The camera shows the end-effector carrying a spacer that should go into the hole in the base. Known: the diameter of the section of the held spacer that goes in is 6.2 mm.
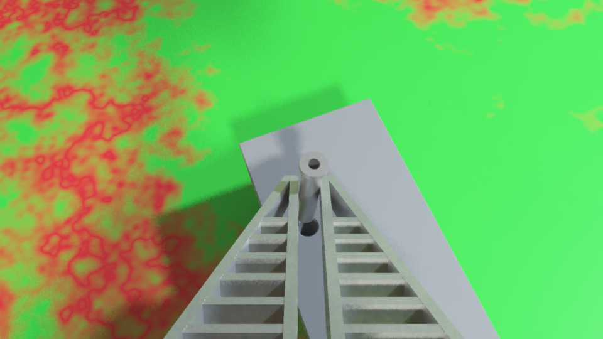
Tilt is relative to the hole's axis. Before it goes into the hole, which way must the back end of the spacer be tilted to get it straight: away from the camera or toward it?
The back end must be tilted 5° away from the camera.

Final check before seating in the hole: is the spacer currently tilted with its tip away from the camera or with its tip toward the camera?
It is tilted with its tip 5° away from the camera.

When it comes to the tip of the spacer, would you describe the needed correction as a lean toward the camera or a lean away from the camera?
Toward

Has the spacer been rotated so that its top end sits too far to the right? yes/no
yes

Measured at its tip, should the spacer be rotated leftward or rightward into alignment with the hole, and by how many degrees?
Rightward, 10°

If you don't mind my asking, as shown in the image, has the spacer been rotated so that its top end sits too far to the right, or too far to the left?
Its top end sits 10° too far to the right.

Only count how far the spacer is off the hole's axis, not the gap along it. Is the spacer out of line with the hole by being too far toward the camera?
No

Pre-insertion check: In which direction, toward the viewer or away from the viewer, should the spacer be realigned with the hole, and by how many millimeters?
Toward the viewer, 1.7 mm

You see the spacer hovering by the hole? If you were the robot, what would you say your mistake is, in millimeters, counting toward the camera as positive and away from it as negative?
-1.7 mm
